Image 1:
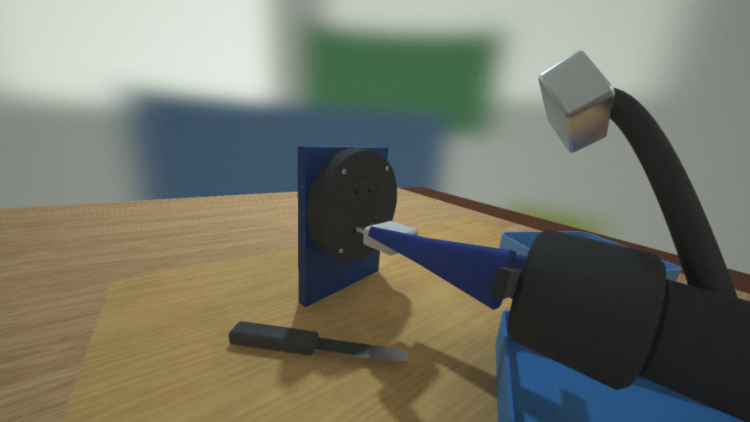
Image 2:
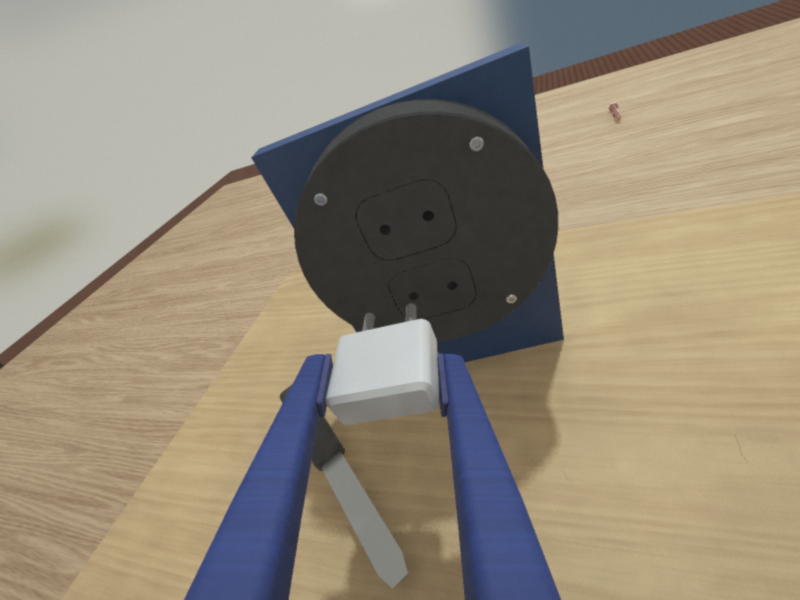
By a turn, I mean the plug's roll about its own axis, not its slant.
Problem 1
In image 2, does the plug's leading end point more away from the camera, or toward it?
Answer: Away

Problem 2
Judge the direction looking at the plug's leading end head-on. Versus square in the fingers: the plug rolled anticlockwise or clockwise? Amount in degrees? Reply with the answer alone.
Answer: 19 degrees clockwise
